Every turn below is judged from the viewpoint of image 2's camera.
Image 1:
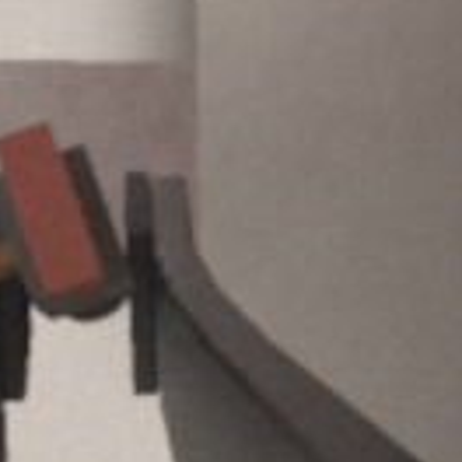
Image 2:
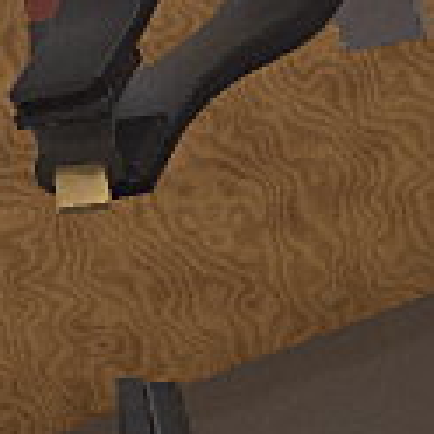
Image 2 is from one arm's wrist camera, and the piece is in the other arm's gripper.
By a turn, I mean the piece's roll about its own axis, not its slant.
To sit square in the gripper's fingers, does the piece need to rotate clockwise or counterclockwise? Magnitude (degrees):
17 degrees counterclockwise
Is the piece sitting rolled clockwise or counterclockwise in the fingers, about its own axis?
clockwise
